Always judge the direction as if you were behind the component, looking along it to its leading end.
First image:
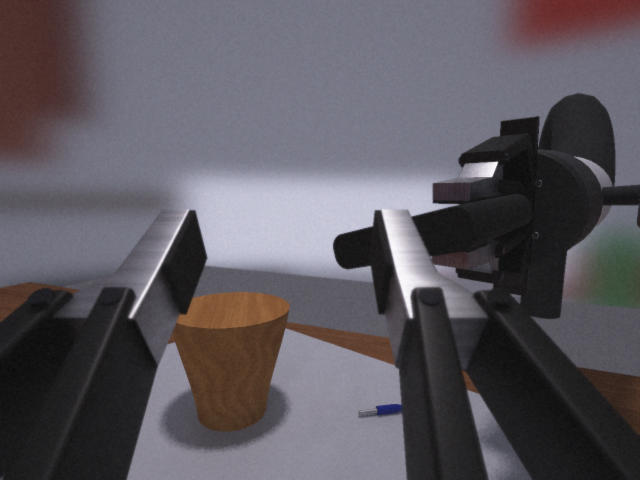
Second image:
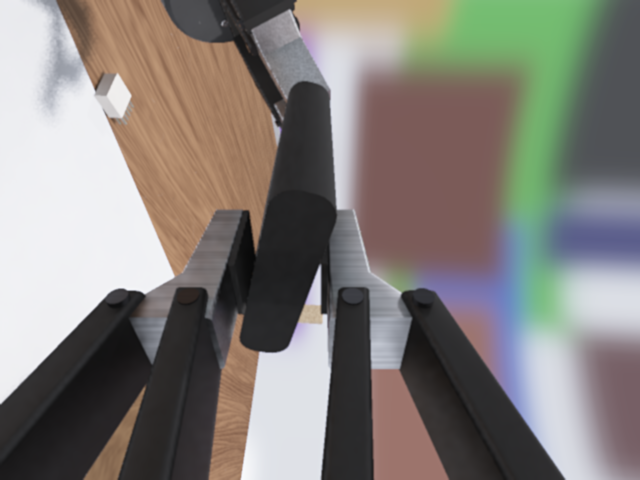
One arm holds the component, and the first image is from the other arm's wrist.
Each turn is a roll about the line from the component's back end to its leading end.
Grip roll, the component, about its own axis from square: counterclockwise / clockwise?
Clockwise
